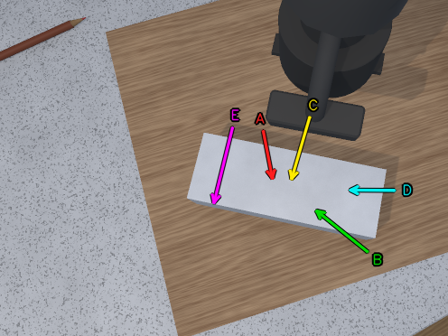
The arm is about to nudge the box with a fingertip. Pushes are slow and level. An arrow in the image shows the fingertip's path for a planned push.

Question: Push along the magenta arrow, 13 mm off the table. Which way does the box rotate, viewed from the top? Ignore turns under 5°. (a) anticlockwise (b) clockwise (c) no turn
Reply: a
